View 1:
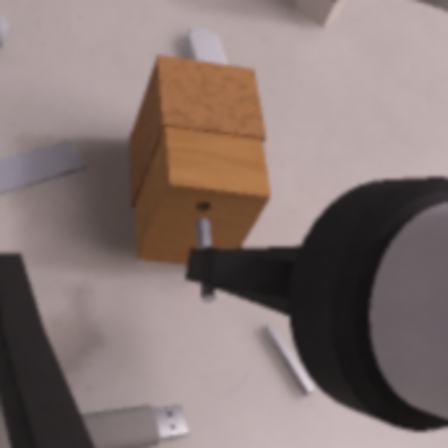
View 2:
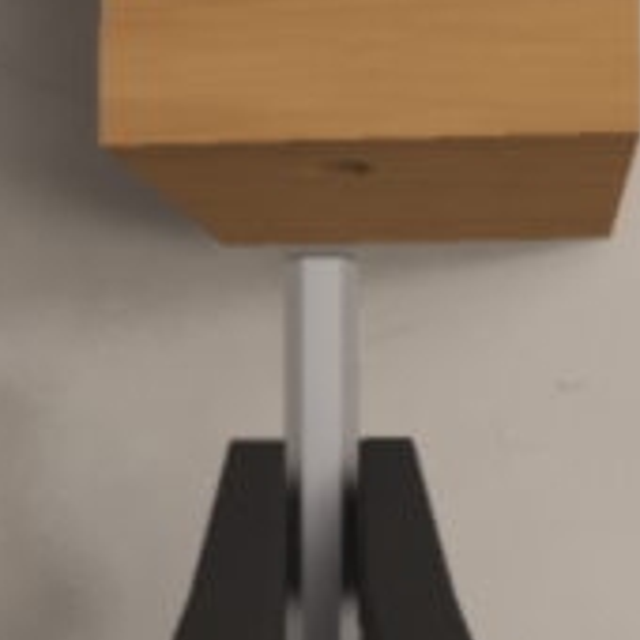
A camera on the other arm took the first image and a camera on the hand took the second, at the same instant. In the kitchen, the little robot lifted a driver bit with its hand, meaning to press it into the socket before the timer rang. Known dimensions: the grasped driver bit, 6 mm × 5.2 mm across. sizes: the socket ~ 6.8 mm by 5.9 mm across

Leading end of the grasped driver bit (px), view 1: (202, 221)
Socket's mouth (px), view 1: (203, 207)
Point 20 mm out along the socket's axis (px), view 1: (206, 250)
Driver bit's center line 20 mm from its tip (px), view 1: (206, 266)
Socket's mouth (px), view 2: (332, 168)
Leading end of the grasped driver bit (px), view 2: (321, 257)
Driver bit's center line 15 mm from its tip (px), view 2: (321, 441)
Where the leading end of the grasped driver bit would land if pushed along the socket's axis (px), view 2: (320, 168)
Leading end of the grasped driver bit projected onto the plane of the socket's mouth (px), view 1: (200, 206)

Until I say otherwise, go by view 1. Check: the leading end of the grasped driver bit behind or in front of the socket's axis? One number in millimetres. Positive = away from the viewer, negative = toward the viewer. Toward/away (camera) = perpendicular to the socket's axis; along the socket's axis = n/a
-1

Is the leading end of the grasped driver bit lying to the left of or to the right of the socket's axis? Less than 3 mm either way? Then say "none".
none

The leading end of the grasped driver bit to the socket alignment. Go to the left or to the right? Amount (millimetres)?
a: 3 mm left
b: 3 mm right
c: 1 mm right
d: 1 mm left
c

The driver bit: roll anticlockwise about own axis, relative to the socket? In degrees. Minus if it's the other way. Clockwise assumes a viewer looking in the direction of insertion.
-7
